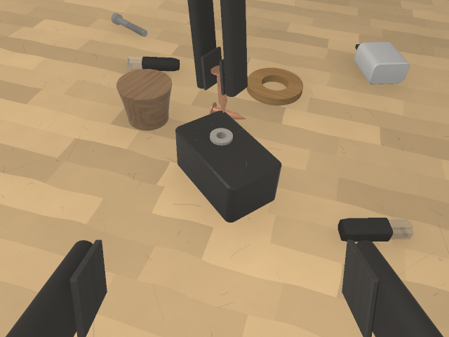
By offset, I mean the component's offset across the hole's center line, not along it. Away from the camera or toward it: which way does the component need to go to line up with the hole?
toward
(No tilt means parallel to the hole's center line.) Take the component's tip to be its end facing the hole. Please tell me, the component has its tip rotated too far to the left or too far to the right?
Too far to the right.
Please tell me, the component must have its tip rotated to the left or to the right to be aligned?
To the left.
